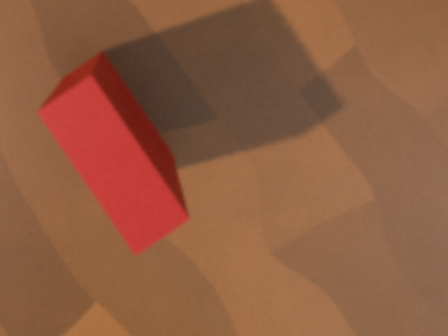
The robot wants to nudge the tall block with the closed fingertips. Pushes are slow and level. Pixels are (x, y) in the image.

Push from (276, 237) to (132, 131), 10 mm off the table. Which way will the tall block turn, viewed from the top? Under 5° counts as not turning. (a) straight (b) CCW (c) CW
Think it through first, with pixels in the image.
In the image, it goes mostly left.
The center of mass is at (116, 136). Projected to the push's height, it's at (117, 120).
The push's line passes through the center of mass.
Pushing left, through the center of mass, slides it with almost no turn.
Answer: a
